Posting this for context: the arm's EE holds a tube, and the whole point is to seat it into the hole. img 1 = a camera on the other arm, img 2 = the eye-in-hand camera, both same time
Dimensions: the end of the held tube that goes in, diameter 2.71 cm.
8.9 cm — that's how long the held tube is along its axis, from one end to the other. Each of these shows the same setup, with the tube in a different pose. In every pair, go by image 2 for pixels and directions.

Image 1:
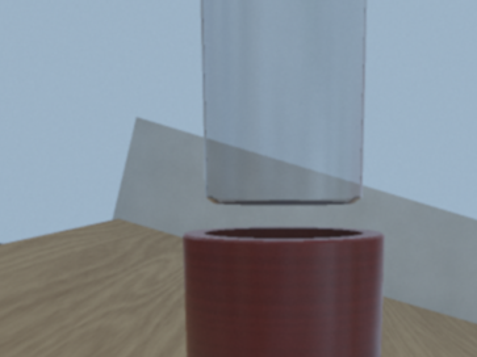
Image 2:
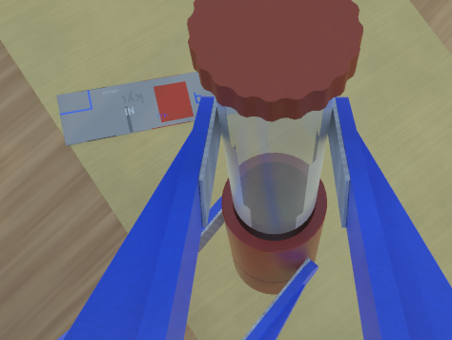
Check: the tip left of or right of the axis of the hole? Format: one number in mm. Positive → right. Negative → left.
0.0

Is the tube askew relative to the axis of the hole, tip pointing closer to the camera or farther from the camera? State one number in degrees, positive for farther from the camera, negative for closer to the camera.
0

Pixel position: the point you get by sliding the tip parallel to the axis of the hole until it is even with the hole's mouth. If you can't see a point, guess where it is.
(274, 200)

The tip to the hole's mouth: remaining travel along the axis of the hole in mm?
5.1 mm

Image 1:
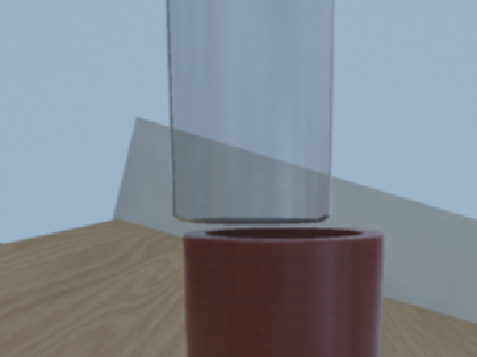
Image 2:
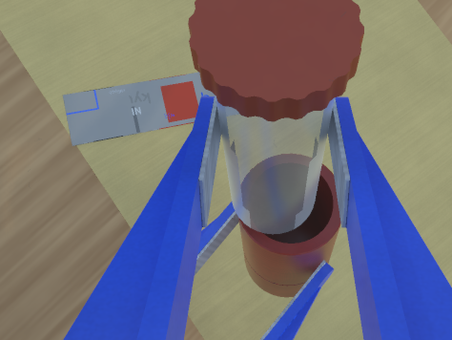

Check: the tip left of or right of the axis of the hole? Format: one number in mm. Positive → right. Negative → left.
-5.8

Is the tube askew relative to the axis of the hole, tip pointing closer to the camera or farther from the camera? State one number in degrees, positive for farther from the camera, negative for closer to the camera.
0

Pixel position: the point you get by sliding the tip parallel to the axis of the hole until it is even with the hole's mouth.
(273, 196)

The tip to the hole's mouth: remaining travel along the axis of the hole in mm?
2.2 mm
